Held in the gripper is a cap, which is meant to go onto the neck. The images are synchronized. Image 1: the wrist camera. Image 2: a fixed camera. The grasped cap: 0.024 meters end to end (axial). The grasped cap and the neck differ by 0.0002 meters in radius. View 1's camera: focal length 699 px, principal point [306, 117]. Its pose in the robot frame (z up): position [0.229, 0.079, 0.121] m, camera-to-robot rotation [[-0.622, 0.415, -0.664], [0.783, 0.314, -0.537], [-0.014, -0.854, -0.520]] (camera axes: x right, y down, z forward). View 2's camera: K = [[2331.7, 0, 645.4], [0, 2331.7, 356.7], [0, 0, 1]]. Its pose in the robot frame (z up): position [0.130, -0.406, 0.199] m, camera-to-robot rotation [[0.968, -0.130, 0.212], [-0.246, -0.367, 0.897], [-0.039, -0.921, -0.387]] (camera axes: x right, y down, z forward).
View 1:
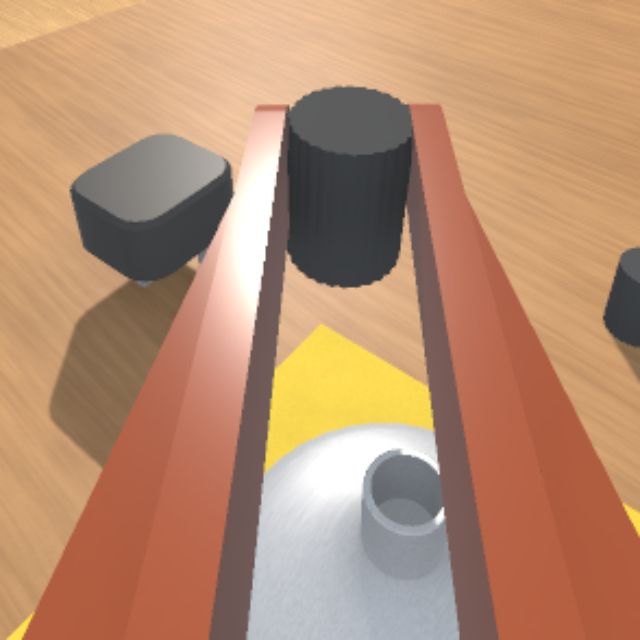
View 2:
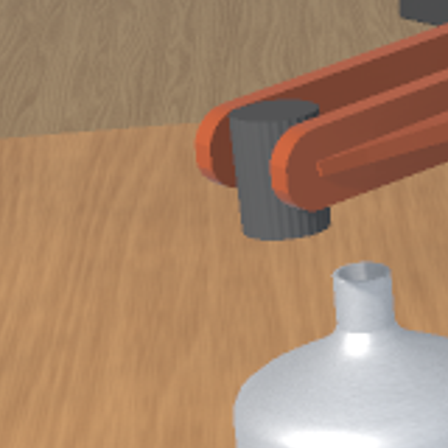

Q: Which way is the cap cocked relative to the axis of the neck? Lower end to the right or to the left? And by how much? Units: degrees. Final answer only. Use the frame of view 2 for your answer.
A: 0 degrees

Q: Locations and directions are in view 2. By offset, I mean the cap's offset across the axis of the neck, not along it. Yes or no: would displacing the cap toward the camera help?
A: No

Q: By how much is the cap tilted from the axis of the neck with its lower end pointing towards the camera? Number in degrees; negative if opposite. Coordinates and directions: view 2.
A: 3

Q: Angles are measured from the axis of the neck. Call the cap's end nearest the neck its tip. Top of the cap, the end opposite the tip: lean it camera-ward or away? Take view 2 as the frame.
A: Camera-ward

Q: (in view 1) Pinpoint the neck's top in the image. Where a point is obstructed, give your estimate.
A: [407, 488]

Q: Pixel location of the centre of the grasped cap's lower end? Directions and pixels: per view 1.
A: [343, 246]

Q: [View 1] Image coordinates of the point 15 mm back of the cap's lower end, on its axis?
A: [348, 168]

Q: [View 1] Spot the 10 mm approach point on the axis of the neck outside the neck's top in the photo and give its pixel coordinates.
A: [412, 443]

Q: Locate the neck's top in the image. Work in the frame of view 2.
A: [361, 271]

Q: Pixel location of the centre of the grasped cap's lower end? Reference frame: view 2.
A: [286, 227]

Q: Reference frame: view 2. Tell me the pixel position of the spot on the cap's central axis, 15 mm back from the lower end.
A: [278, 153]

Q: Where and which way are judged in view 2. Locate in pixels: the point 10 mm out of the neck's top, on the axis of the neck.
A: [357, 227]

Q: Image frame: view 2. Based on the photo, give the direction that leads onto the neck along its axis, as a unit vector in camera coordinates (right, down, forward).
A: [0.04, 0.92, 0.39]

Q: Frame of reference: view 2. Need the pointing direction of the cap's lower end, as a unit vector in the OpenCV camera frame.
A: [0.05, 0.94, 0.35]

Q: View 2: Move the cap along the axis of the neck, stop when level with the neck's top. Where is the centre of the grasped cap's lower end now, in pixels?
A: [296, 320]

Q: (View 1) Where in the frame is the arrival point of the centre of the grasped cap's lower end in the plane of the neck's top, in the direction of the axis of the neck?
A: [341, 334]

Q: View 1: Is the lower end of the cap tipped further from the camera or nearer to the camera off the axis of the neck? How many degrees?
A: 1 degree further

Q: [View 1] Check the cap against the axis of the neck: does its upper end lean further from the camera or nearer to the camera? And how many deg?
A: 1 degree nearer

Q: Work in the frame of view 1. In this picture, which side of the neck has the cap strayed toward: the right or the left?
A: It has strayed toward the left.

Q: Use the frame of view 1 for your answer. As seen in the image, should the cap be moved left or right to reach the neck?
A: Right
